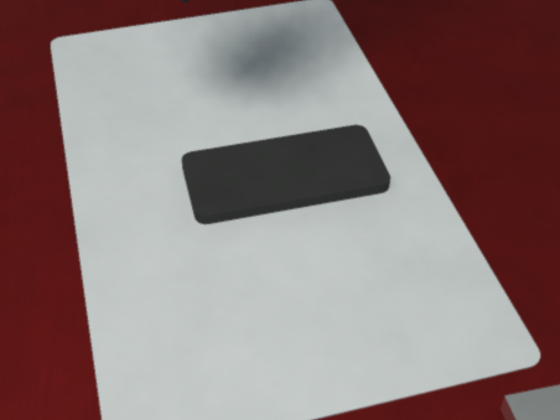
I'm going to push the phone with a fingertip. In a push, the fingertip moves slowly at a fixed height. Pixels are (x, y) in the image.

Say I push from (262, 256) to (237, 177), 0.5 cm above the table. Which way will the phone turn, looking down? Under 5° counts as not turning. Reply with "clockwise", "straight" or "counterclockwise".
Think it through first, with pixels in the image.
In the image, it goes mostly up.
The center of mass is at (284, 172).
The push's line passes left of the center of mass.
Pushing up, left of the center of mass, turns it clockwise.
Answer: clockwise
